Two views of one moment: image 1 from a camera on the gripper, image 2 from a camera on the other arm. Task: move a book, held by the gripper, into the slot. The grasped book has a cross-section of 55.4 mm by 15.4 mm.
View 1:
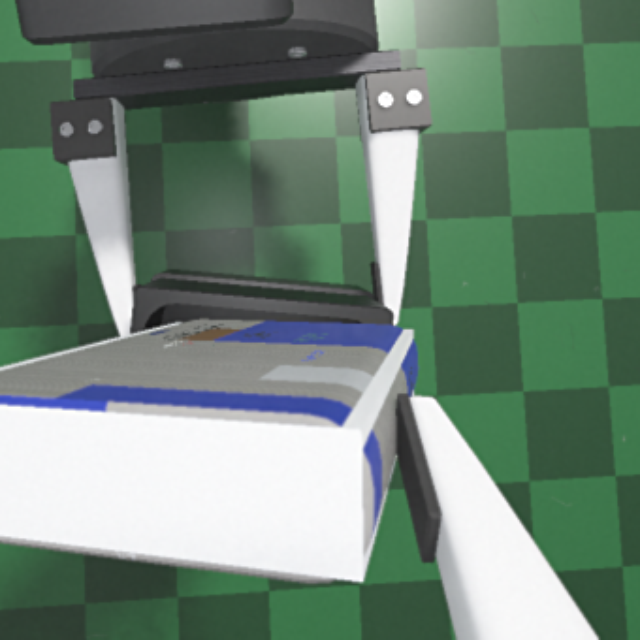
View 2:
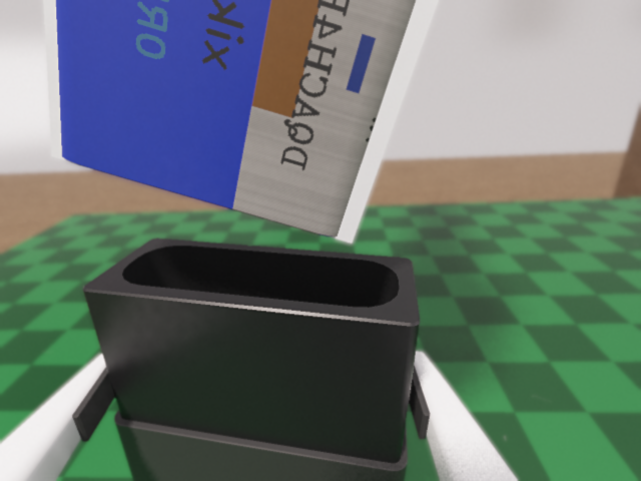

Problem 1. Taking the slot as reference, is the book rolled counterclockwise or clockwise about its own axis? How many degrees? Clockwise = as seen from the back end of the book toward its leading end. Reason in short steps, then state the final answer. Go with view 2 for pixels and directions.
Across its leading end, its midline runs from (73, 147) to (350, 227)
Matched to the slot, that would run from (82, 144) to (350, 232)
So it's rolled about 5° counterclockwise
So: 5° counterclockwise

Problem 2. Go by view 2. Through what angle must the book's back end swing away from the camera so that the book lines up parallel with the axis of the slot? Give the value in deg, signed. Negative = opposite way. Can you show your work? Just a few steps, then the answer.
If it were straight, the book would be seen about 74° from end-on
It's seen about 68° from end-on
Its back end leans 74 - 68 = 6° closer to the camera, so its leading end points farther from the camera
So: 6

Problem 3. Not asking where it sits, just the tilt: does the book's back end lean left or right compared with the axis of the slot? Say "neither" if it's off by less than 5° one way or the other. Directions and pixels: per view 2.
Right
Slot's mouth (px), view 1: (259, 349)
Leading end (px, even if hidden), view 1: (291, 356)
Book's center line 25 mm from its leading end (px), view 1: (262, 375)
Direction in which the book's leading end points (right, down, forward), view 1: [0.27, 0.09, 0.96]
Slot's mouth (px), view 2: (258, 271)
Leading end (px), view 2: (214, 188)
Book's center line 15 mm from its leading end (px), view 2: (226, 109)
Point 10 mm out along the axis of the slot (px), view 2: (255, 228)
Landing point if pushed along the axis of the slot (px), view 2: (224, 273)
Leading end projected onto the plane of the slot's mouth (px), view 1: (288, 343)

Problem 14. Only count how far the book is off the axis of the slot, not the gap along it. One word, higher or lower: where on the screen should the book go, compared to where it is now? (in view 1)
lower

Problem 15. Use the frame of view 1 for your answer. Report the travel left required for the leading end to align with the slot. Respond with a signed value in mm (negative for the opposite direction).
7.2

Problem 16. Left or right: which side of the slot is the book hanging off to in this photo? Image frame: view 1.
right
